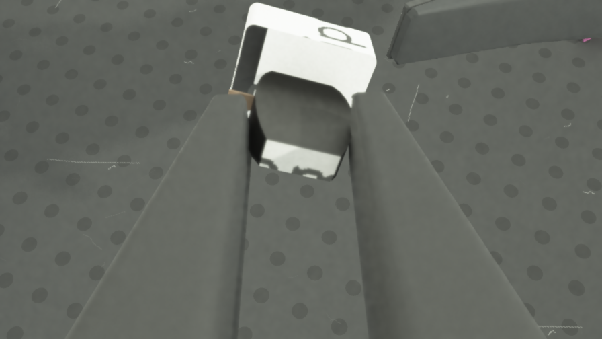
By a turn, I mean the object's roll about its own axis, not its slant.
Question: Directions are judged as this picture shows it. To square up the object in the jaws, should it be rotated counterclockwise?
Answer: Yes
